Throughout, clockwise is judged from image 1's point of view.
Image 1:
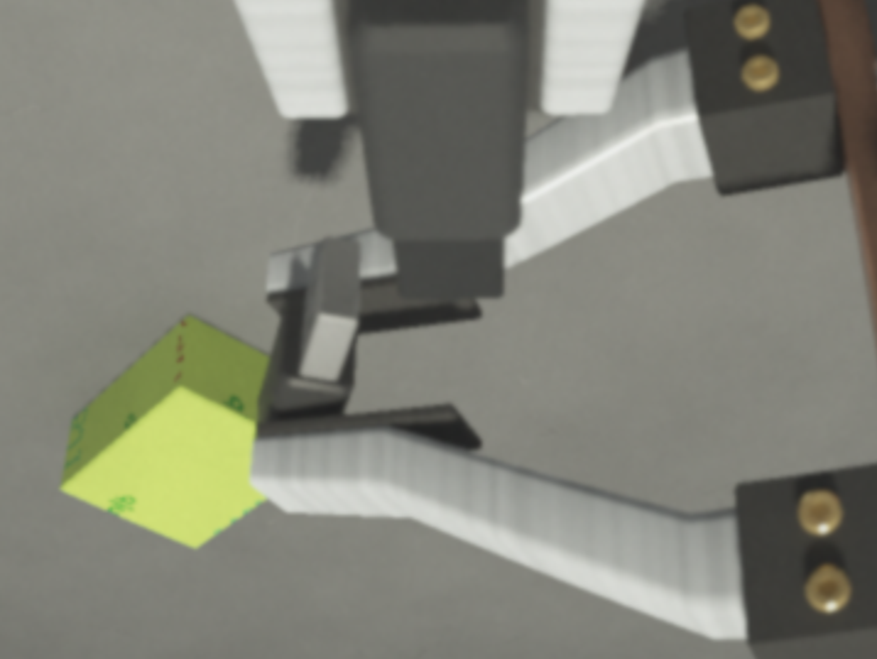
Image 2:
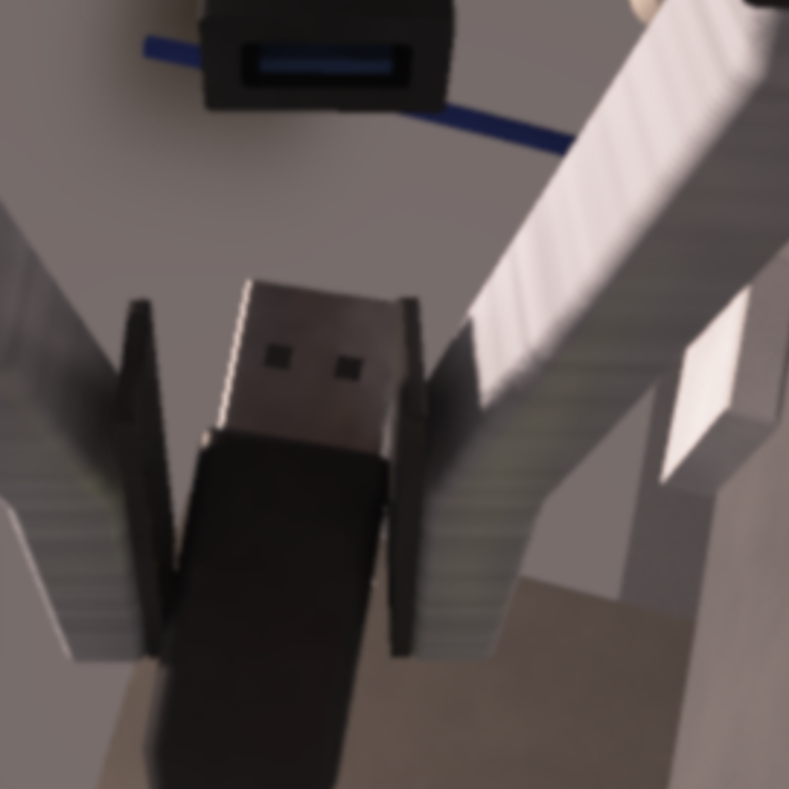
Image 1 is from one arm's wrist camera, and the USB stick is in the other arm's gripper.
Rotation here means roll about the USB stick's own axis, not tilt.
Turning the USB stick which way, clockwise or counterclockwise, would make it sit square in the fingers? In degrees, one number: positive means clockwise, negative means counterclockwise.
-2
